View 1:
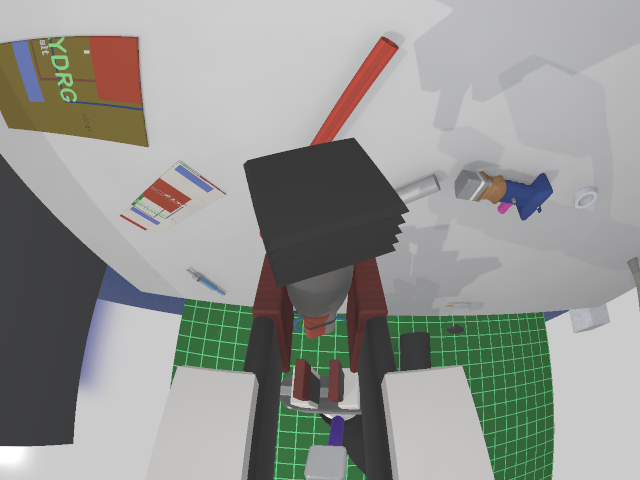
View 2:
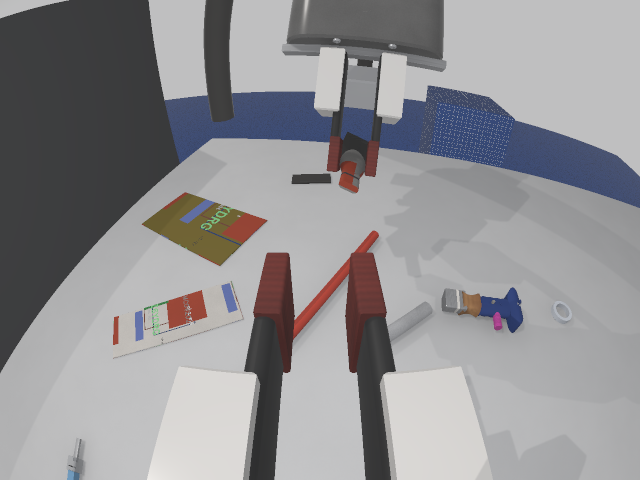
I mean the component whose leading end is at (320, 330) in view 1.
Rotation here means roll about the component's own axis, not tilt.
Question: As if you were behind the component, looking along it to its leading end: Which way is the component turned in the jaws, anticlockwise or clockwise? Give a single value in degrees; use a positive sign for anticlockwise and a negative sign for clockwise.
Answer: 20
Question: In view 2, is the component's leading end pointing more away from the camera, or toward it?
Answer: toward
